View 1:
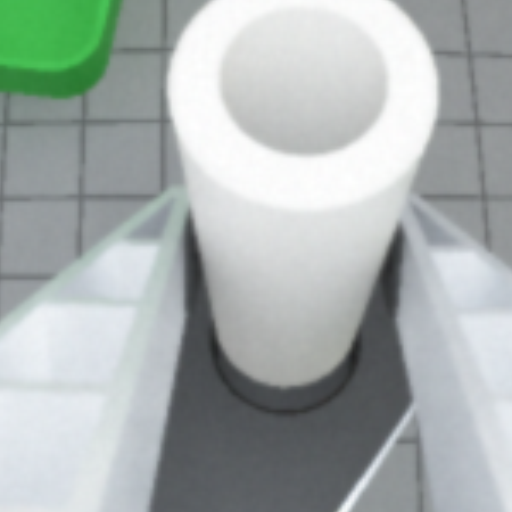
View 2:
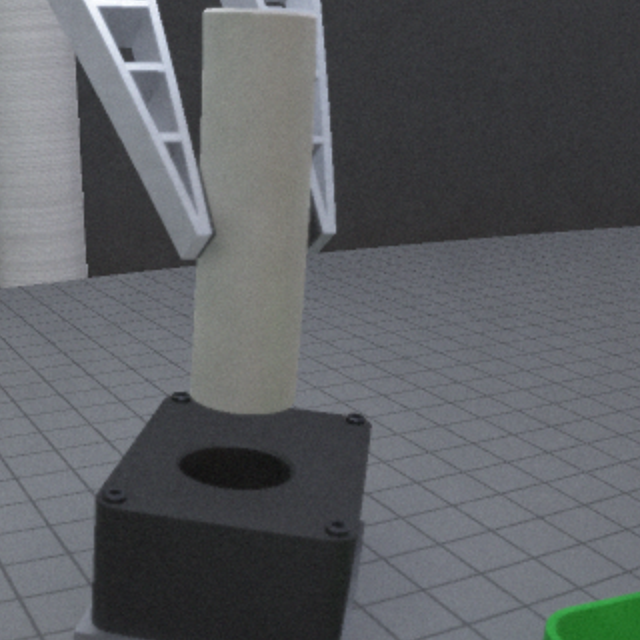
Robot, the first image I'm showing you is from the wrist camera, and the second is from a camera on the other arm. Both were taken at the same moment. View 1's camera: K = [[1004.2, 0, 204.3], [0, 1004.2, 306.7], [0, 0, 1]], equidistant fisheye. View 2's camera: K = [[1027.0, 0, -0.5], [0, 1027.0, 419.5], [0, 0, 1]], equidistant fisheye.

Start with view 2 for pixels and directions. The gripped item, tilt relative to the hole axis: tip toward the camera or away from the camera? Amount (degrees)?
0.0 degrees
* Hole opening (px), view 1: [285, 339]
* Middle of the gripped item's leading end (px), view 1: [285, 316]
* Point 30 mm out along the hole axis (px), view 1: [288, 305]
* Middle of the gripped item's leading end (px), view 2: [242, 395]
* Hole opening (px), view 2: [235, 464]
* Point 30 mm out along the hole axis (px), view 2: [243, 365]
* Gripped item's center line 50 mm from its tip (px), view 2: [253, 219]
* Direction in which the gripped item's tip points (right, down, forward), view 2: [0.01, 0.93, 0.36]
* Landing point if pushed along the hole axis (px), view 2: [237, 464]
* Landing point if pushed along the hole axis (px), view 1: [284, 339]
